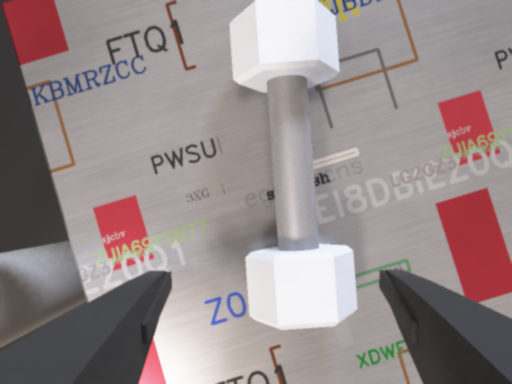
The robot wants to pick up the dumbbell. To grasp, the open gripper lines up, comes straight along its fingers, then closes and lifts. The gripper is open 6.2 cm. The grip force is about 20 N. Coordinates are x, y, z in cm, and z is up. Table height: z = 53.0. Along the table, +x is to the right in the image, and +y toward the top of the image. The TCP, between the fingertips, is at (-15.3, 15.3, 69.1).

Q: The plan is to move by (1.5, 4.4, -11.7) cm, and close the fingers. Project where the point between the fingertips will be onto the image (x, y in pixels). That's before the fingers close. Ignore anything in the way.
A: (294, 166)

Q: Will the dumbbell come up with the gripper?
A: No

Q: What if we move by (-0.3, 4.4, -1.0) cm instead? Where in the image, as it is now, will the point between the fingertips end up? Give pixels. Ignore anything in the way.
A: (265, 136)

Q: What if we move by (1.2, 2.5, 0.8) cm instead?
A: (317, 195)

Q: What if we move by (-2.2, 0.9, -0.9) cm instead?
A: (206, 247)

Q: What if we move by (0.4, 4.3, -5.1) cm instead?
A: (281, 154)

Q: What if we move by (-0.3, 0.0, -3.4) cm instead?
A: (264, 264)

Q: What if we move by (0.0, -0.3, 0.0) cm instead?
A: (275, 290)

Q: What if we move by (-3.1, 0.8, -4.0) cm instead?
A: (193, 242)
